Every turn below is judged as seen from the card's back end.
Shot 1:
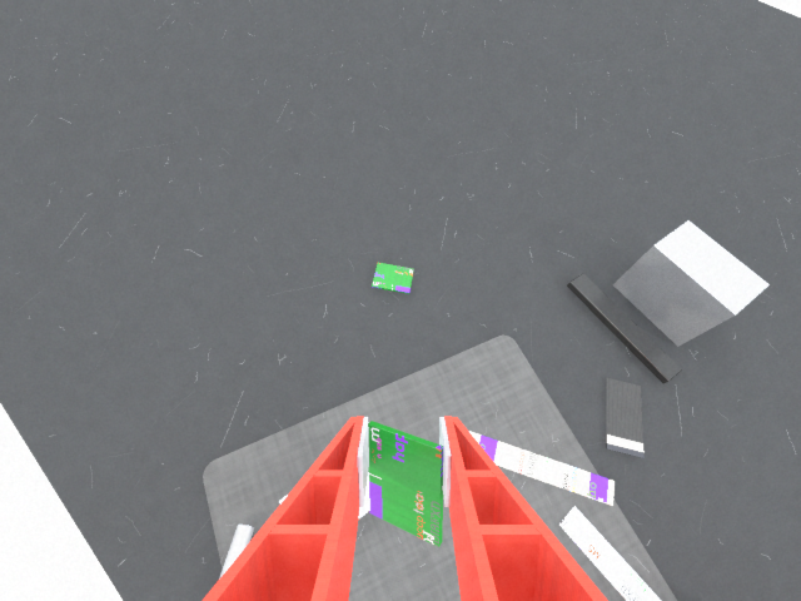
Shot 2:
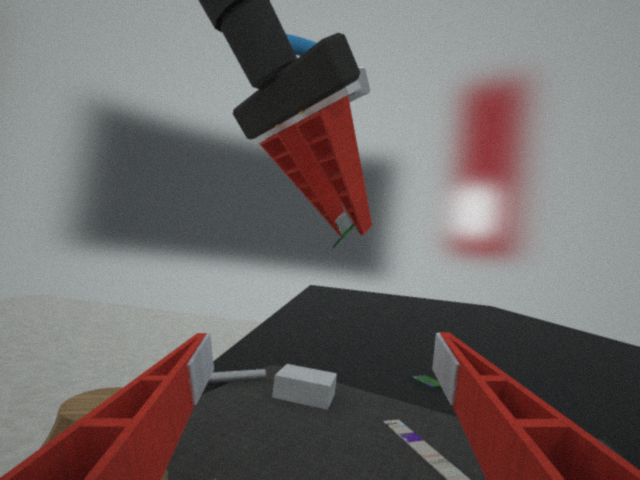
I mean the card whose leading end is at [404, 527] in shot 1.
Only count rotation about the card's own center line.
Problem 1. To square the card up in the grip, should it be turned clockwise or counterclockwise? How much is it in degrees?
31 degrees counterclockwise
